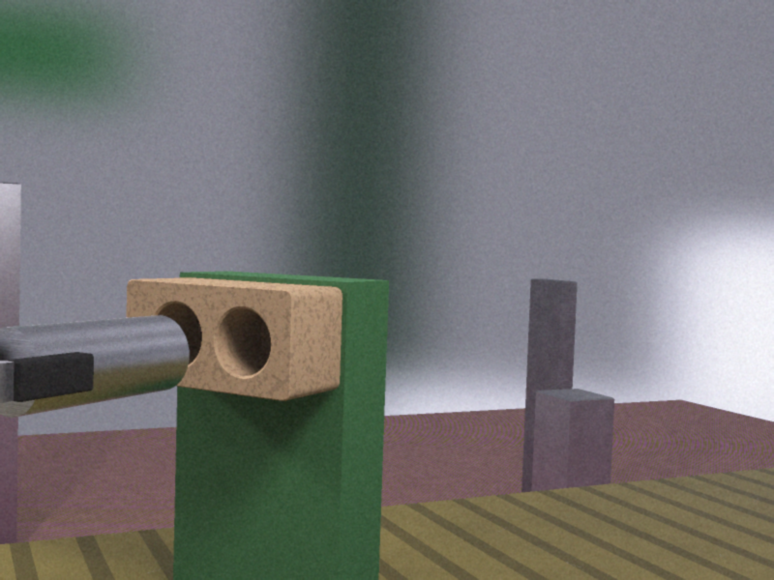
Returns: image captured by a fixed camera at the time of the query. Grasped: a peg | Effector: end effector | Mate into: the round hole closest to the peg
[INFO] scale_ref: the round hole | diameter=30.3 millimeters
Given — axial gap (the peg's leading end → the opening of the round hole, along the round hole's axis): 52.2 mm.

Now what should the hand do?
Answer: It's lined up and straight, so push it straight in.
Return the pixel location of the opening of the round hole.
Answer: x=242, y=342
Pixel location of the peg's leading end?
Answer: x=160, y=352
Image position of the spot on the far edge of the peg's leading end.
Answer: x=132, y=356
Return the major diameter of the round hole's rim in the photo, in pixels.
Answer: 68 px
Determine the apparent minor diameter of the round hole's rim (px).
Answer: 54 px
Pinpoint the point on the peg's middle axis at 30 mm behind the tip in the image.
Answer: x=103, y=360
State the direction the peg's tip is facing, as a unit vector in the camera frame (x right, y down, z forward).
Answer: [0.49, -0.03, 0.87]
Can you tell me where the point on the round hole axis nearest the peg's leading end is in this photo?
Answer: x=160, y=352
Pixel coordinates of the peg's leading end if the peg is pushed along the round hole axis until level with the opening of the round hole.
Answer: x=241, y=342
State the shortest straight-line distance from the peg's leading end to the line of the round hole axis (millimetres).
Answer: 0.1 mm
